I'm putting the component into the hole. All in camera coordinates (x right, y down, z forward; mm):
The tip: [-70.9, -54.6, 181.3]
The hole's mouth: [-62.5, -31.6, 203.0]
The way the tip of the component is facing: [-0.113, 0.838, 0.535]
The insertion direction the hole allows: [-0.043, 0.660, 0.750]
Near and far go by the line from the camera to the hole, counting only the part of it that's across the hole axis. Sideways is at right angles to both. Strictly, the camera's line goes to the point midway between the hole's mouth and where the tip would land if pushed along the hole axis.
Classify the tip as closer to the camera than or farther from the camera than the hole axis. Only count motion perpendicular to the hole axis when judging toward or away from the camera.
Farther

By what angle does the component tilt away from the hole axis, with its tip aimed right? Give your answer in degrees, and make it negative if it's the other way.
-10

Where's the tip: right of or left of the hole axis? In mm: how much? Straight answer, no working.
8 mm left

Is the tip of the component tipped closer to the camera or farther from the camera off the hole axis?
Closer
